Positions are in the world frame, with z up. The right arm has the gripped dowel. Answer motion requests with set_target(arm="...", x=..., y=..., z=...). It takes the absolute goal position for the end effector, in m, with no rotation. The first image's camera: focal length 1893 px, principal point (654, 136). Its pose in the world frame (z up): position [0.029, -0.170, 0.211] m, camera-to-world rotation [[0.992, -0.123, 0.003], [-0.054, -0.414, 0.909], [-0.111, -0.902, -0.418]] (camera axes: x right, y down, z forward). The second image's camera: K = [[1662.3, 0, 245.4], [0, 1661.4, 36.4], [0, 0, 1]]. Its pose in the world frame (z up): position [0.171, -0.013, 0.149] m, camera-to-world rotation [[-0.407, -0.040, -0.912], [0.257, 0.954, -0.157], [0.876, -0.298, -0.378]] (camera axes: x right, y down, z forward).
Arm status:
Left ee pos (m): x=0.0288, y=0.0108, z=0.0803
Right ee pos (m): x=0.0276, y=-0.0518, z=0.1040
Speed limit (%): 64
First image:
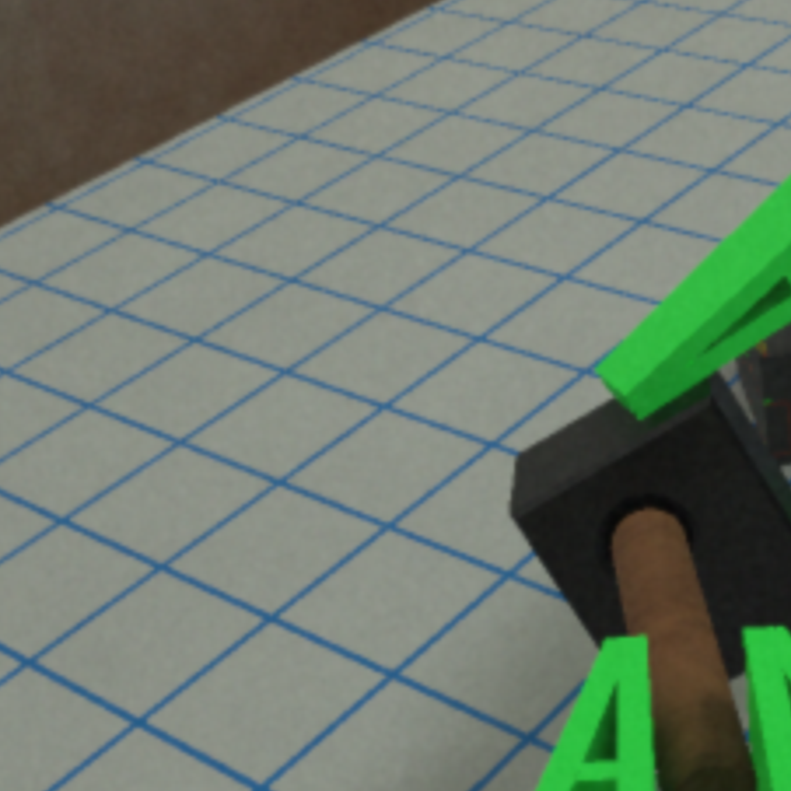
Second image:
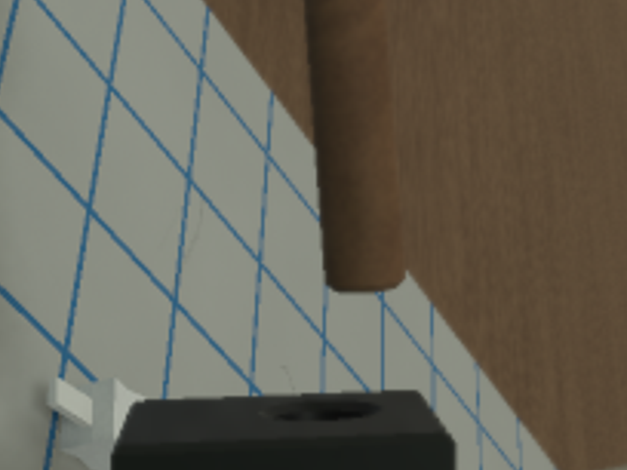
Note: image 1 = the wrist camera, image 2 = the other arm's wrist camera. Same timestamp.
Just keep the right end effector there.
set_target(arm="right", x=0.0276, y=-0.0518, z=0.1040)
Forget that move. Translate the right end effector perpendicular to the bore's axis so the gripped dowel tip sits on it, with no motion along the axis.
set_target(arm="right", x=0.0273, y=-0.0530, z=0.0991)
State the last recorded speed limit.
64%
